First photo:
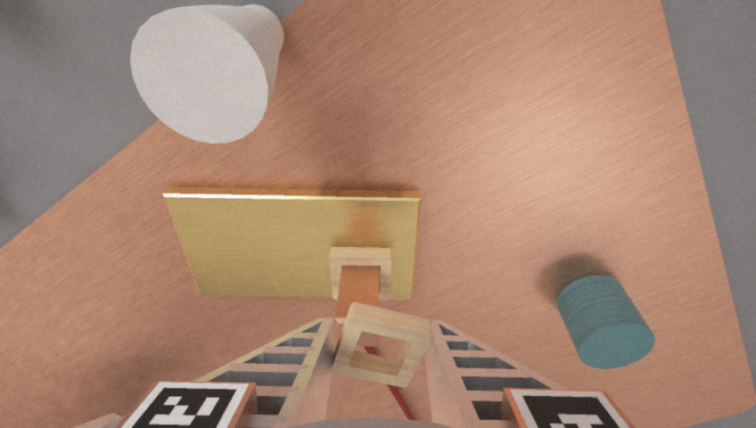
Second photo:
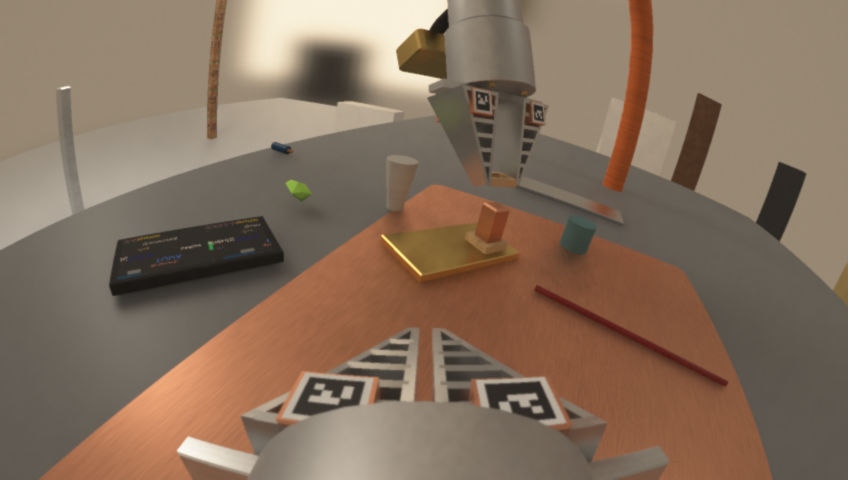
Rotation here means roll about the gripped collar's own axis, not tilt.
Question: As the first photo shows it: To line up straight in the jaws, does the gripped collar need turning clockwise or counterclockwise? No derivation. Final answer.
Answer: Counterclockwise
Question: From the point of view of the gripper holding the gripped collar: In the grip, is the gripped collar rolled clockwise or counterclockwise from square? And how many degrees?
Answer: Clockwise, 16 degrees
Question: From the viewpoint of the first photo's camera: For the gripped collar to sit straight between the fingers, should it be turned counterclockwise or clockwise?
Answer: Counterclockwise
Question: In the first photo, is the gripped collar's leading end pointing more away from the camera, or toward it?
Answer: Away
